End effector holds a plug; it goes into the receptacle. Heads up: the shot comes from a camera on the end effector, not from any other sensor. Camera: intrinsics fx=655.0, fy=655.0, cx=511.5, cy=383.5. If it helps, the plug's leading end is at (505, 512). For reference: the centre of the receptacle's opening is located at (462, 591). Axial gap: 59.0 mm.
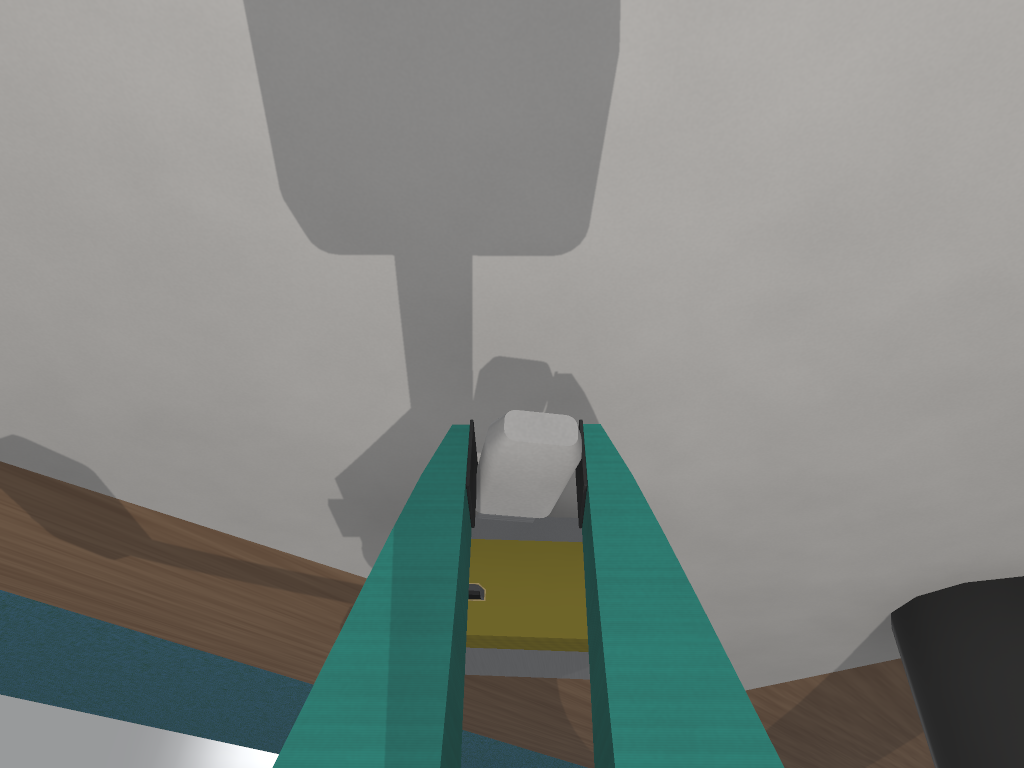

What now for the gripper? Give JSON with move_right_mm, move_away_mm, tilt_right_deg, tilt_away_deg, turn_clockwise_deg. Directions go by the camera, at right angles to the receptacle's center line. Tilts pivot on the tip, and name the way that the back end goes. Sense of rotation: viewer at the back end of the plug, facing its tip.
{"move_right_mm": -15.2, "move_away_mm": 5.1, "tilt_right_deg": -10, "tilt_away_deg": 8, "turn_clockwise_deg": 2}
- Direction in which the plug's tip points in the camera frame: [-0.17, 0.54, 0.83]
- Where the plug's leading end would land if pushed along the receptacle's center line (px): (510, 599)
